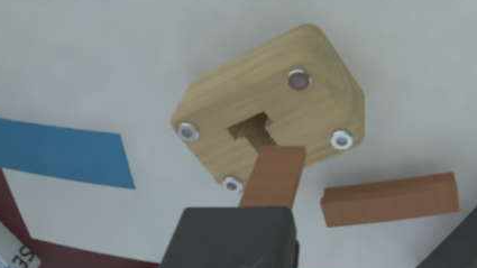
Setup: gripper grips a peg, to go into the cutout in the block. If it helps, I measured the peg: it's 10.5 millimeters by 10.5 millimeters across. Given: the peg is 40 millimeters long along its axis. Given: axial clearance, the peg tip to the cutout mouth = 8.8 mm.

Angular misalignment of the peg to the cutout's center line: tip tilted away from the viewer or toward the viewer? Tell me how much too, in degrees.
1.9° toward
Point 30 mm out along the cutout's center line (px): [234, 219]

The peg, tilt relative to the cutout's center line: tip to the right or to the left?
Right

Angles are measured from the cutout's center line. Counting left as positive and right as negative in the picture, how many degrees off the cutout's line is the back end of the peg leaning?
3.7°
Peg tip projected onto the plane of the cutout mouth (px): [291, 141]
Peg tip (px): [286, 162]

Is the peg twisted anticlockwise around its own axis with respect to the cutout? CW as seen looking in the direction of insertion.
No
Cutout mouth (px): [258, 137]
